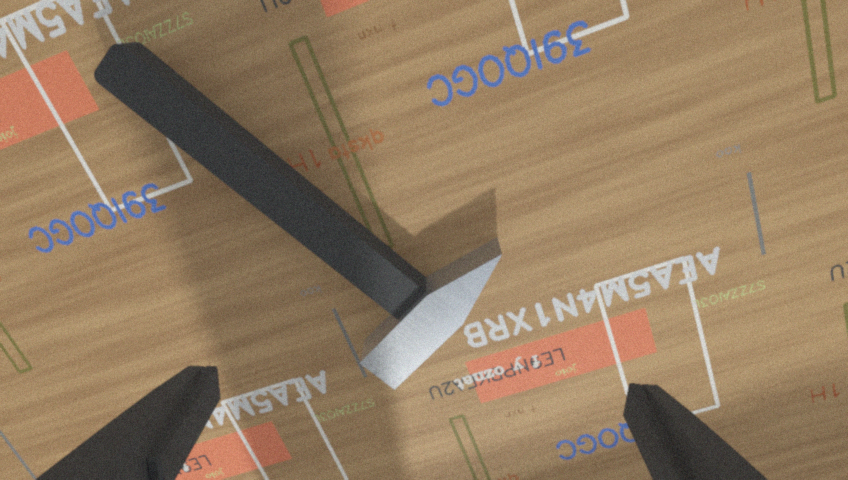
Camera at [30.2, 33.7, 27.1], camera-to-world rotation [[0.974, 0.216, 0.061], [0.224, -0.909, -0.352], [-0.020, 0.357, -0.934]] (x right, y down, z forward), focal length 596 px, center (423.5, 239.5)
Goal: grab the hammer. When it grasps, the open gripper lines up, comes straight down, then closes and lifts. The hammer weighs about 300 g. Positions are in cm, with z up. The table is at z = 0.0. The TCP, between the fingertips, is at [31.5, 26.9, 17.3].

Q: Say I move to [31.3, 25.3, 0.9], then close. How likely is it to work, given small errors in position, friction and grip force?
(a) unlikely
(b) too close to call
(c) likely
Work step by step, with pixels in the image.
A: Open fingertips: [332, 204] and [504, 211]
Their height above the table: 0.9 cm
Way in: a finger hits the hammer at [325, 210].
Answer: a

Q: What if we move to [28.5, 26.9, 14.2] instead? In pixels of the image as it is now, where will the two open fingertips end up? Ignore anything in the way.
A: [141, 283] and [471, 297]

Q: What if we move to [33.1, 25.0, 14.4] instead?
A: [313, 391] and [625, 404]

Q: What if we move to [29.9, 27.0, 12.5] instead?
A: [221, 263] and [516, 275]

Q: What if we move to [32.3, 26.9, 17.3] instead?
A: [263, 390] and [667, 407]

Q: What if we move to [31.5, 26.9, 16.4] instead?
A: [234, 356] and [612, 372]

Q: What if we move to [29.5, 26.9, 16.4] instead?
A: [142, 337] and [523, 353]

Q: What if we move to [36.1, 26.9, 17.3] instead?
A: [450, 428] and [846, 444]
